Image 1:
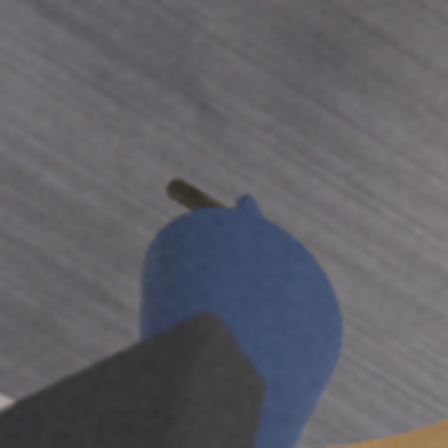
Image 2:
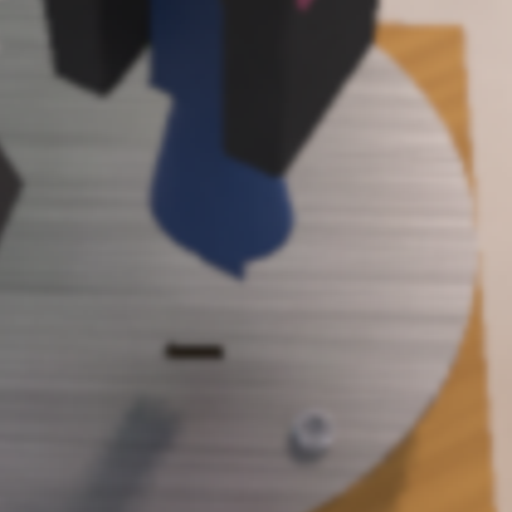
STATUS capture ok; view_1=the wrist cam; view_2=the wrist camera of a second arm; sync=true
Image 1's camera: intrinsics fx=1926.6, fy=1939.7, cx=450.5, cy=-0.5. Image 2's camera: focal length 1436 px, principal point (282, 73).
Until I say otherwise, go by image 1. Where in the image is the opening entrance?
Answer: (205, 206)
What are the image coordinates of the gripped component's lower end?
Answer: (262, 226)
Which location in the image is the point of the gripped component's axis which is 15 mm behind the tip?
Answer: (238, 326)
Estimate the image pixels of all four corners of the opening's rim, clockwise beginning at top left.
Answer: (175, 175), (249, 219), (236, 237), (162, 193)
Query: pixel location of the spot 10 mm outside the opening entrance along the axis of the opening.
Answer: (187, 265)
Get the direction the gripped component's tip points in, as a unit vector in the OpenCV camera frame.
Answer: [0.03, -0.37, 0.93]
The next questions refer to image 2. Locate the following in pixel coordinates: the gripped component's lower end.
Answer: (222, 267)
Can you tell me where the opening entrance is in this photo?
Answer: (194, 351)
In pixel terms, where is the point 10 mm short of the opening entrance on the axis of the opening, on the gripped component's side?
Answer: (192, 309)
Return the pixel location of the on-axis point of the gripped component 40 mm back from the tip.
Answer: (218, 49)
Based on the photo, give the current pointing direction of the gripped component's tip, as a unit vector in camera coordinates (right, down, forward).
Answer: [-0.02, 0.64, 0.77]
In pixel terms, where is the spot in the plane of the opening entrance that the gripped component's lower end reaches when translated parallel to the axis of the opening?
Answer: (222, 308)
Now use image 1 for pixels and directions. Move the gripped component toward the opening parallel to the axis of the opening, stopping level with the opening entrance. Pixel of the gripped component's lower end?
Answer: (276, 172)
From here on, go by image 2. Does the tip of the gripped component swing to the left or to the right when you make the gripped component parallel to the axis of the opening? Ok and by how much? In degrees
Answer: 0°
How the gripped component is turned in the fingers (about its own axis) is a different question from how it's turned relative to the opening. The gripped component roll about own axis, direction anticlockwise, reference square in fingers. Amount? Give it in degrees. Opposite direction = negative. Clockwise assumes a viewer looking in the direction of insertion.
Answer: -2
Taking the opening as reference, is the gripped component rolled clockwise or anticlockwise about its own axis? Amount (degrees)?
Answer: clockwise, 29°
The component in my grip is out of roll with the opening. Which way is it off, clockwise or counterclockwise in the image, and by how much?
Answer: Clockwise, by 29°.
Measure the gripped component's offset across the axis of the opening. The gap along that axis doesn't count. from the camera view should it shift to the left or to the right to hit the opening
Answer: to the left
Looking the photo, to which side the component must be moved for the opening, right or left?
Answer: Left
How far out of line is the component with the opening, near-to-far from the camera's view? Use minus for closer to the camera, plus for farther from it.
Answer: +5.9 mm
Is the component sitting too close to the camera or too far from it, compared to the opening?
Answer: Too far
